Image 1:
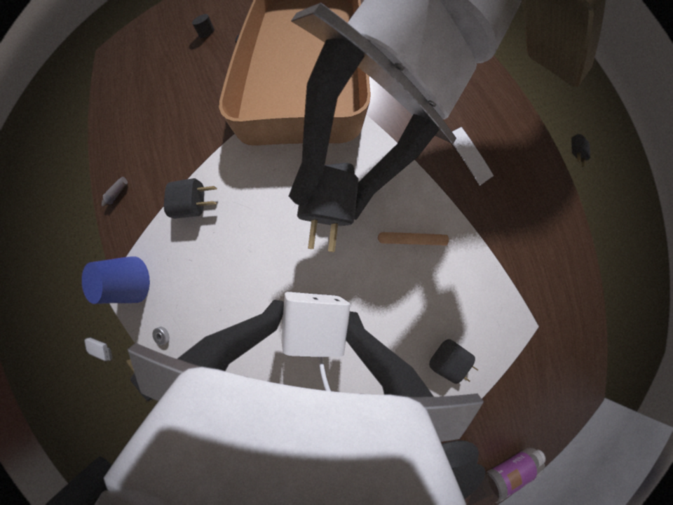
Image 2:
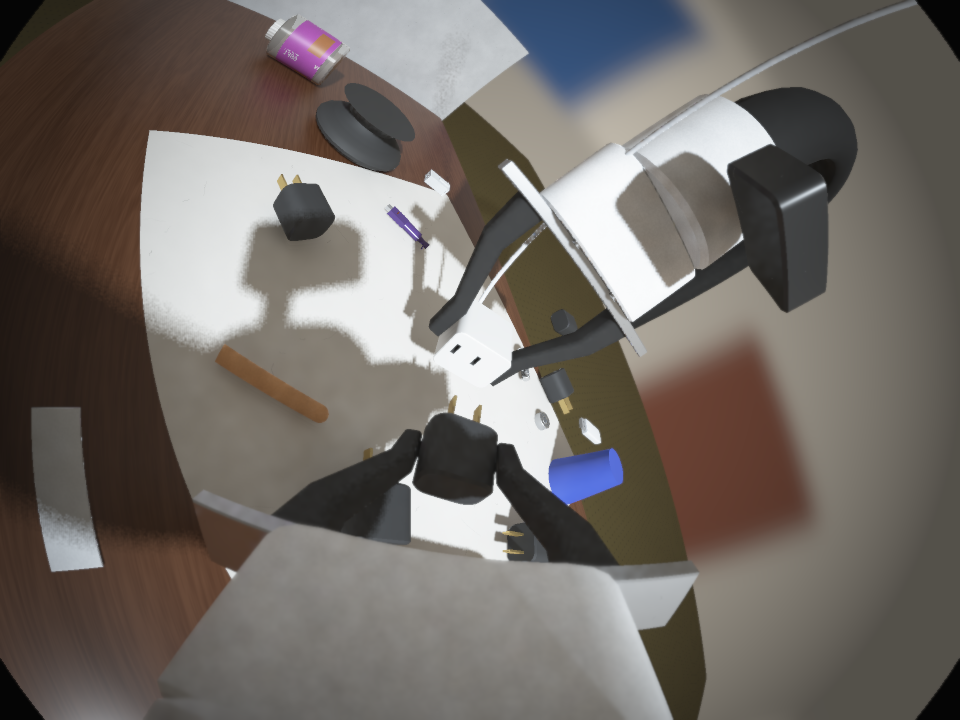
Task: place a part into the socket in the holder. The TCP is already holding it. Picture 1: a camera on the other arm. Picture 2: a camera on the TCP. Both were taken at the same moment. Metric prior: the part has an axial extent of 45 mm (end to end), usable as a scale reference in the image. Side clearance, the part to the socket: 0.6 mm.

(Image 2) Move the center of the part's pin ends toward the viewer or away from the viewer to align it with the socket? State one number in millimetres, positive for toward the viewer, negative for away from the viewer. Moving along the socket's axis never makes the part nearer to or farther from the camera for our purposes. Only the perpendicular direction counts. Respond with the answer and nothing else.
4.0
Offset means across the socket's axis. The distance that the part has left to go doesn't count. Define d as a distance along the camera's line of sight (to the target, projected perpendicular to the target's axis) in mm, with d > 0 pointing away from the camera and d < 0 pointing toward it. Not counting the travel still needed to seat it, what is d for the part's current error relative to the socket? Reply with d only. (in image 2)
4.0
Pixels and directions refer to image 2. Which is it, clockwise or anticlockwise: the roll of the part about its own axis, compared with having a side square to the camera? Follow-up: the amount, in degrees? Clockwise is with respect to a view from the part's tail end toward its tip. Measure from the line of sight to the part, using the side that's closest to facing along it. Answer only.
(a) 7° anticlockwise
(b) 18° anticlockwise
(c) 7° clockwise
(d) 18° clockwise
d
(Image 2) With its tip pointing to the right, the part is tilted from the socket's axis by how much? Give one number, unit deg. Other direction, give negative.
0
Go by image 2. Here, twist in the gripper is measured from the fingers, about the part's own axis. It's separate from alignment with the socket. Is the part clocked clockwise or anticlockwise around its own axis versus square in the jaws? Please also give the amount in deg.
19° clockwise
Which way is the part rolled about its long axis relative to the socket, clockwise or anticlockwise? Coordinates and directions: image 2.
anticlockwise
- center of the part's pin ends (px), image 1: (321, 250)
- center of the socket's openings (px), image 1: (326, 299)
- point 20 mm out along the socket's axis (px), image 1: (330, 264)
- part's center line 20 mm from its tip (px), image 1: (325, 215)
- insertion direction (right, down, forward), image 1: [-0.11, 0.99, -0.03]
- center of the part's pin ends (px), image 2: (465, 403)
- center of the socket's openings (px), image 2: (465, 355)
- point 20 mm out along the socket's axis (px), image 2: (460, 384)
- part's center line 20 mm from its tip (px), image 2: (460, 438)
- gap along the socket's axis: 27.3 mm
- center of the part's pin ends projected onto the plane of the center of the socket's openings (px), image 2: (472, 361)
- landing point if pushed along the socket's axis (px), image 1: (316, 298)
